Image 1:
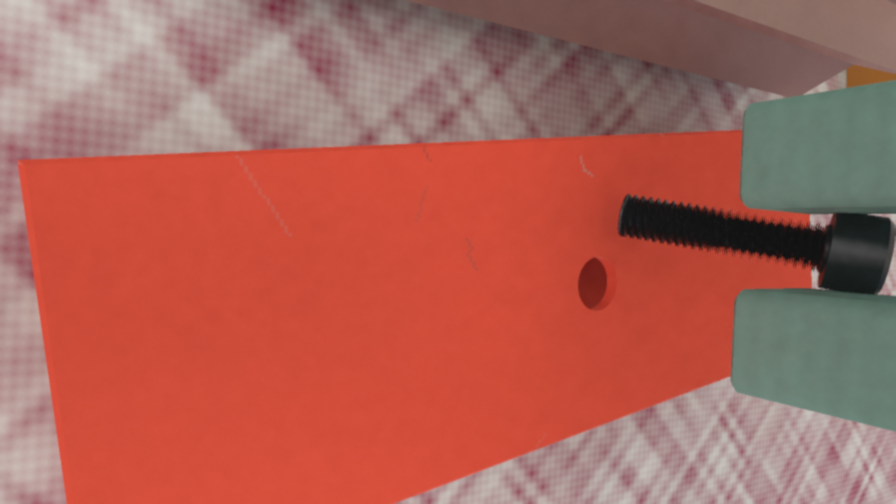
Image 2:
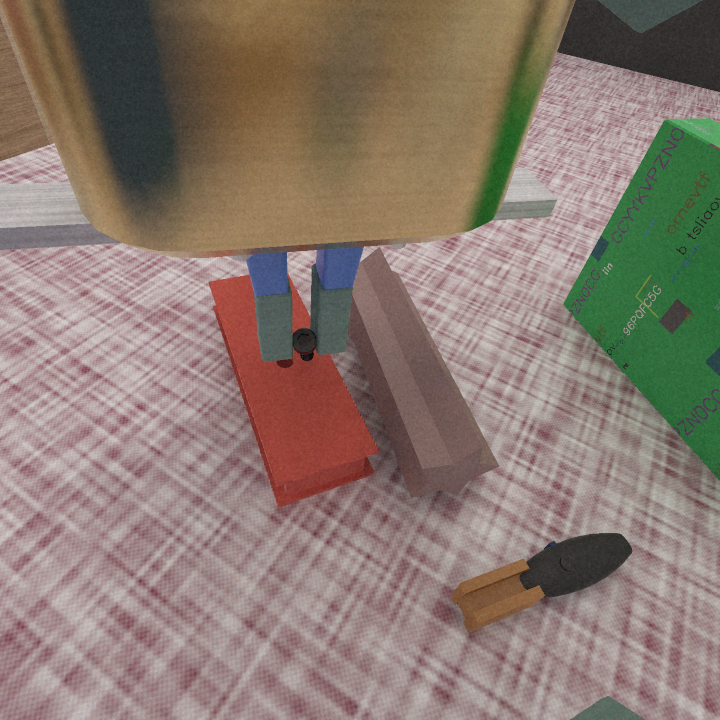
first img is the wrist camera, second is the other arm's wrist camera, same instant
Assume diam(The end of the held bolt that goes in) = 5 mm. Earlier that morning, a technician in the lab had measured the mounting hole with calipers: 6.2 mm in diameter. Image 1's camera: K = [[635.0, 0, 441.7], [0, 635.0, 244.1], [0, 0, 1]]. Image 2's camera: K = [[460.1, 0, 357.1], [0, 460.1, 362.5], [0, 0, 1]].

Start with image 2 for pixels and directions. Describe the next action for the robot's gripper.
Swing the held bolt's rear end 4° right and 32° away from the camera, pivoting on its tip. Move the held bolt 8 mm left and 1 mm towards the camera. Then push it straight in.
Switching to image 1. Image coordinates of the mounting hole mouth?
[597, 283]
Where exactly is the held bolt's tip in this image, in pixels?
[623, 214]
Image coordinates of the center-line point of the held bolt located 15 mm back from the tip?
[772, 239]
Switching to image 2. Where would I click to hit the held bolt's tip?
[307, 354]
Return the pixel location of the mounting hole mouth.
[285, 361]
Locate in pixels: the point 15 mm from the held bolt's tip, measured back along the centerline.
[305, 346]
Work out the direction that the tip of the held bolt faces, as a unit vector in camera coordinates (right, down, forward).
[-0.07, 0.17, 0.98]
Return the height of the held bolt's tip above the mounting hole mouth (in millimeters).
3
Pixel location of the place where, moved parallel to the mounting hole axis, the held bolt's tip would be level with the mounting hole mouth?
[307, 359]
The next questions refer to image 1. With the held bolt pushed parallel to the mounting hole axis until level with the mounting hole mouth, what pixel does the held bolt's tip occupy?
[604, 215]
